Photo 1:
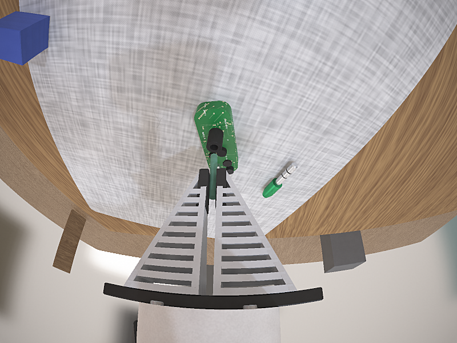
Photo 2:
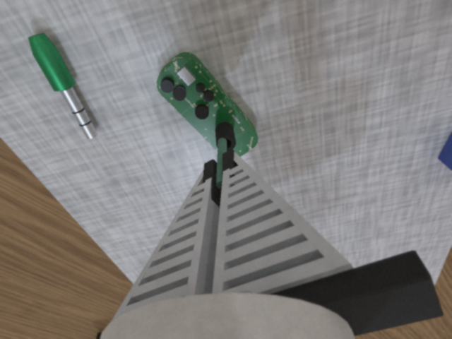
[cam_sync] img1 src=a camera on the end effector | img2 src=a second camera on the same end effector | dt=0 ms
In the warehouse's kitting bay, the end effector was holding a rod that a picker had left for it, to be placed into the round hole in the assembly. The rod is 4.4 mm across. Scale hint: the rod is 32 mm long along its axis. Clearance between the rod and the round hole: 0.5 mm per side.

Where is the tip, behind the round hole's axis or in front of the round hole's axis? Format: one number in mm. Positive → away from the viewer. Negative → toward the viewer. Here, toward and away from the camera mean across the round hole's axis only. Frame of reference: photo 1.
4.1

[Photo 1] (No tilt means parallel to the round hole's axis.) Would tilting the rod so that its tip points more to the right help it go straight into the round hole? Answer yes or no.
yes

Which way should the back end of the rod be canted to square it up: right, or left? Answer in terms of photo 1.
It should be canted left.

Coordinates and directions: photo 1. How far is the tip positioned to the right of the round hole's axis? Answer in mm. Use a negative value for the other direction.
0.7

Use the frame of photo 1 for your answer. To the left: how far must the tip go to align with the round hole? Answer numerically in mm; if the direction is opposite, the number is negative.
0.7
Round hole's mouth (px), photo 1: (214, 147)
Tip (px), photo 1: (214, 155)
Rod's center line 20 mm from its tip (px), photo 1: (213, 180)
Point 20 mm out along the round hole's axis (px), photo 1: (210, 172)
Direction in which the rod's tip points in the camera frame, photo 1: [-0.02, -0.79, 0.61]
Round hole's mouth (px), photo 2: (226, 143)
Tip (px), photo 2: (222, 141)
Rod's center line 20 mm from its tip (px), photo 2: (221, 167)
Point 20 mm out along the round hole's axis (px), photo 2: (229, 167)
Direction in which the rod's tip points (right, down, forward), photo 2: [0.00, -0.64, 0.76]
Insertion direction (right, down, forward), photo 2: [-0.07, -0.61, 0.79]
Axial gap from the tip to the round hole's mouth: 3.3 mm
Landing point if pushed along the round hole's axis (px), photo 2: (221, 138)
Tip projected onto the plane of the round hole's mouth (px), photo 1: (214, 152)

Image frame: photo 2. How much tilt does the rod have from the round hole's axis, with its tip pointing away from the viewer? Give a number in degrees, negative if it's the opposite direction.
-1.7

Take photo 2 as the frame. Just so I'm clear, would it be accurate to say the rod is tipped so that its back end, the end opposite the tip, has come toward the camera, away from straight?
No
